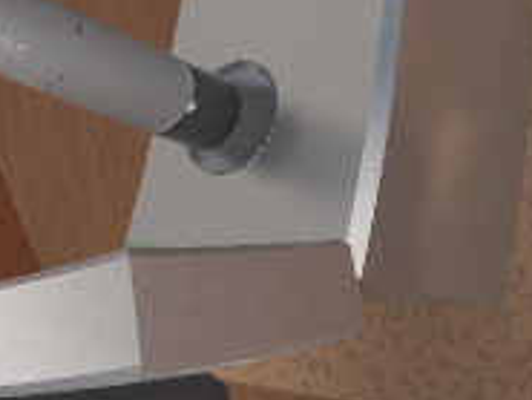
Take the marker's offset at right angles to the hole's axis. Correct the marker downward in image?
No

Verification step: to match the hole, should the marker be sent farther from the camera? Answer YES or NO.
NO
